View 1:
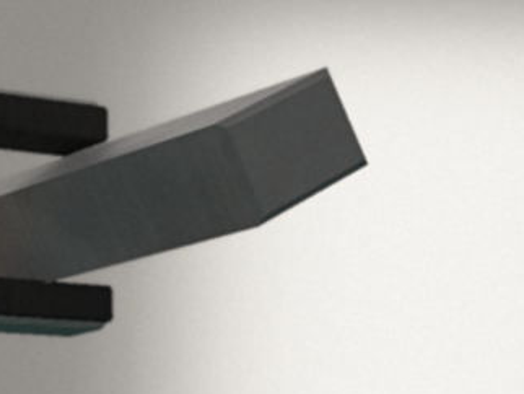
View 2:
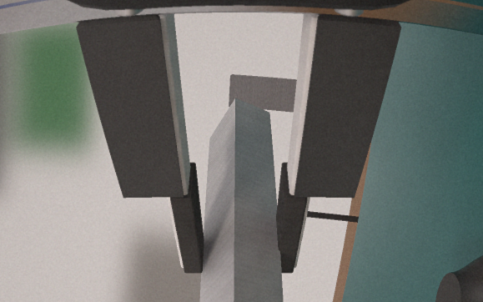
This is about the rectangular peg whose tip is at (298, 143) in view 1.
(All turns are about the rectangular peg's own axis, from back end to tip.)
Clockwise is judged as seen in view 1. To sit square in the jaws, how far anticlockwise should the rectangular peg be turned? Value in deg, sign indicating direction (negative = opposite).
-27
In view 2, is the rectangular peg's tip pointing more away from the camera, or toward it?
away
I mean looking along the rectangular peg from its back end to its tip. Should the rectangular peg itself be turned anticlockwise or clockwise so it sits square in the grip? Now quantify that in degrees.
anticlockwise, 27 degrees
